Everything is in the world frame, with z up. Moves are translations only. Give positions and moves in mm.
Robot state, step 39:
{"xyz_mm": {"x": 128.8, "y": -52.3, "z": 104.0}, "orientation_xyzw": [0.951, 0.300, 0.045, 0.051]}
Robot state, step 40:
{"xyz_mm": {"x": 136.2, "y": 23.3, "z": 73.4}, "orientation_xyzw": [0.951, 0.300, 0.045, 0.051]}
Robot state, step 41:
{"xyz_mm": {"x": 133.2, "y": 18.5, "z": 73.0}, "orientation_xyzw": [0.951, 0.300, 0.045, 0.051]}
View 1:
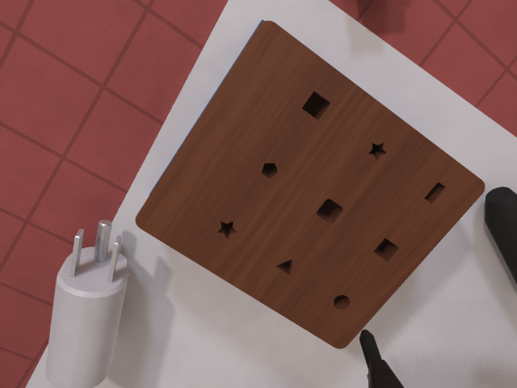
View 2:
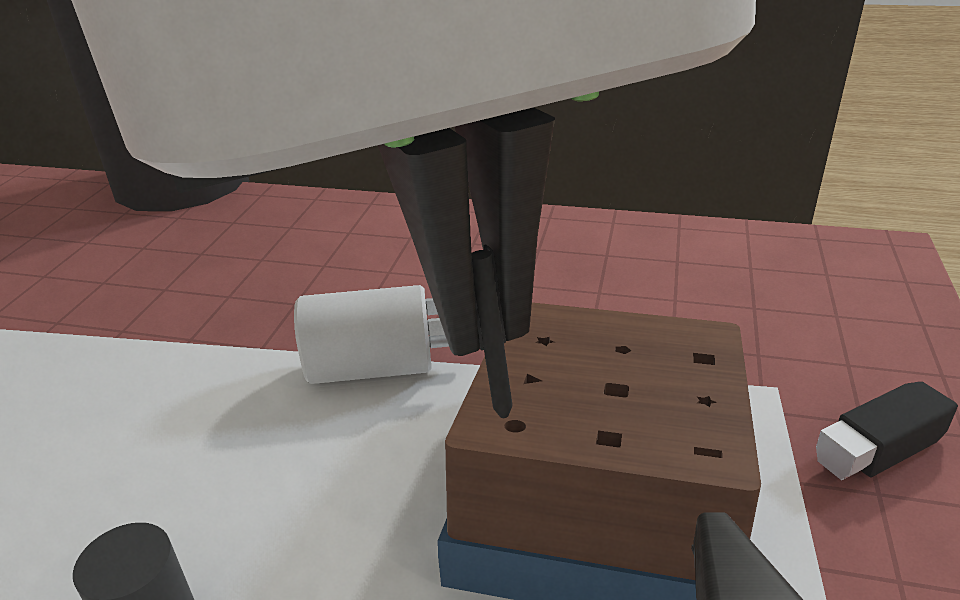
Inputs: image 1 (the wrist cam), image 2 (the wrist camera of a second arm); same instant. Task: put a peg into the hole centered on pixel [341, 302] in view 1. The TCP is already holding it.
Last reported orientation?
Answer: [0.951, 0.300, 0.045, 0.051]
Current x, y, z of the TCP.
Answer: {"x": 133.2, "y": 18.5, "z": 73.0}
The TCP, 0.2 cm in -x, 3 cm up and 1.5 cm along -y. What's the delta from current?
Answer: {"x": -2.0, "y": -15.0, "z": 30.0}
